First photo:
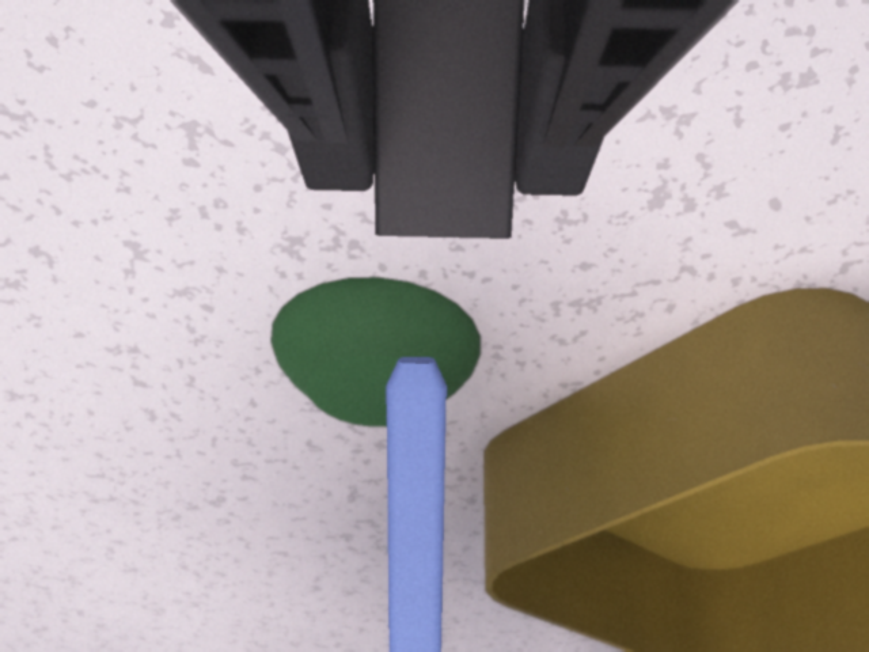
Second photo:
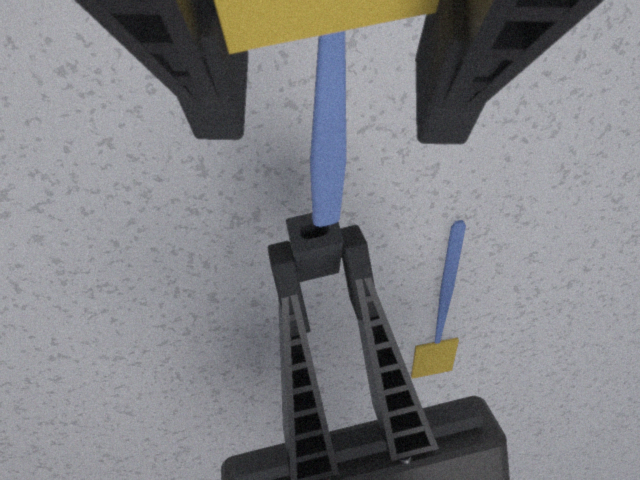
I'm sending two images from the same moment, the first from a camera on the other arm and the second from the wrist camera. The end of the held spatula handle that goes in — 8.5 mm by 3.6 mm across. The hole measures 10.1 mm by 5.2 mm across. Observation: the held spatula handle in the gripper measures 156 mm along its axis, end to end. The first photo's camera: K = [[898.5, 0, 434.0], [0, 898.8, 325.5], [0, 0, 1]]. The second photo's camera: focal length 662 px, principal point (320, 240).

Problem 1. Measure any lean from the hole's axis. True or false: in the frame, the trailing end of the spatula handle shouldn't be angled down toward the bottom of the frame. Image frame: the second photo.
True
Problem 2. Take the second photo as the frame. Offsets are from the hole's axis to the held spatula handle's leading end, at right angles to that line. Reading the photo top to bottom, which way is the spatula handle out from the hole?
Toward the bottom
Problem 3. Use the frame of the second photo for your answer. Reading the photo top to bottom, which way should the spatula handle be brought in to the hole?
Toward the top
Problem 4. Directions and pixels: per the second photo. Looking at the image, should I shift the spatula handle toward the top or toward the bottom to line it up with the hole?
Shift it toward the top of the image.
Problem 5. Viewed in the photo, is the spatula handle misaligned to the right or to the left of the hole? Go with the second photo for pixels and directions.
Right
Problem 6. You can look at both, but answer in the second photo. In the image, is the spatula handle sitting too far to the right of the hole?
Yes
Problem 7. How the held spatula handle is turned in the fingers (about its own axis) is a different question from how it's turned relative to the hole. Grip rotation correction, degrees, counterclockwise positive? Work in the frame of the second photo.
-14°
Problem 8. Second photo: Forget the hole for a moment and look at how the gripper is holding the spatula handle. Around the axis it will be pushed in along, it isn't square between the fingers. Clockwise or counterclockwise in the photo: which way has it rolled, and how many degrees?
counterclockwise, 14 degrees
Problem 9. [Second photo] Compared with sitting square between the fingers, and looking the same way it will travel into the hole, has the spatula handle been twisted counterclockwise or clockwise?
counterclockwise
